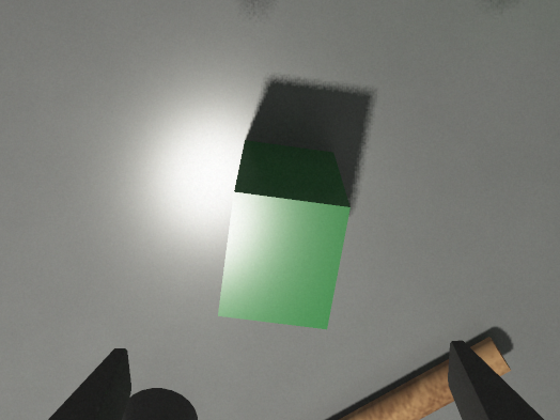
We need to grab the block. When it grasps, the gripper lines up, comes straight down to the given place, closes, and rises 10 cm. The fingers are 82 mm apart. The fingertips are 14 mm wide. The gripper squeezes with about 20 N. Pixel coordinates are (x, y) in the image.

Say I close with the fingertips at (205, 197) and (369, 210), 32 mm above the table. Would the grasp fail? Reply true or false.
false
